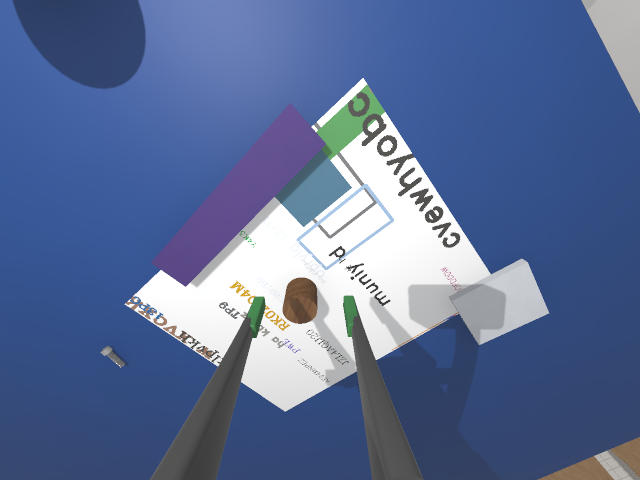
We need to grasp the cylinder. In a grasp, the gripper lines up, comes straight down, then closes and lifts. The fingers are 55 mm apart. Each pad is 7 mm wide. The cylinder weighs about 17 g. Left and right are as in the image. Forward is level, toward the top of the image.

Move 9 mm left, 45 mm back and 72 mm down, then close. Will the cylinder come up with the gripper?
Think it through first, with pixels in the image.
Open fingertips: (274, 292) and (326, 291)
Their height above the table: 7 mm
Way in: clear.
The fingers overlap it by 25 mm from their tips.
Width at the pads: 33 mm
Once gripped, the pads press on it head-on.
Weight: about 17 g
Center of mass: (300, 299), 3 mm horizontally from the middle of where it's gripped
The pads can hold that.
Answer: Yes.

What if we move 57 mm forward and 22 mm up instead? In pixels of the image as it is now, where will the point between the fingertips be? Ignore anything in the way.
(299, 240)

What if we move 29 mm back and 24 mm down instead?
(306, 311)
